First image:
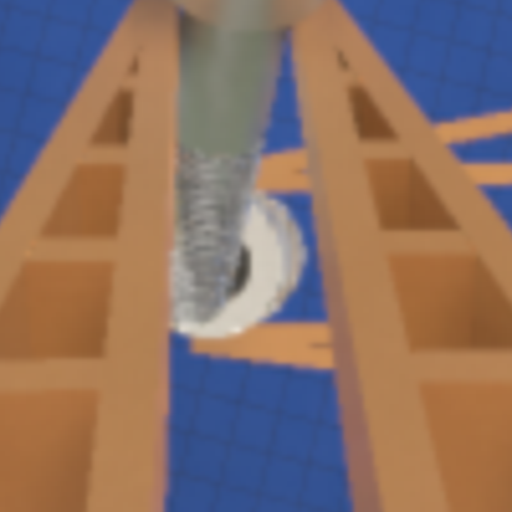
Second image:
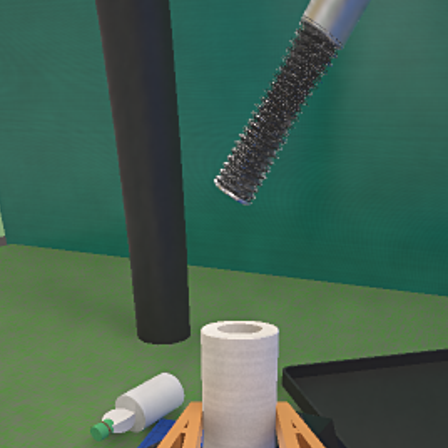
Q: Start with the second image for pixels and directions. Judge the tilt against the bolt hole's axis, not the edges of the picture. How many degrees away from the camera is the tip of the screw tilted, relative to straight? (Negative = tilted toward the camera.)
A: 12°
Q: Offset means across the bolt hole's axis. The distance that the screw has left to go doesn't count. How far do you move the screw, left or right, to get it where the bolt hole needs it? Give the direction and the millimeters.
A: 2.3 mm right
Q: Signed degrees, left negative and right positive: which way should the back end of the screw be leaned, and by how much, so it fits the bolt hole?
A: -31°
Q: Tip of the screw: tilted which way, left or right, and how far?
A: 31° to the left
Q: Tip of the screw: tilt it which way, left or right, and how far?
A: 31° to the right
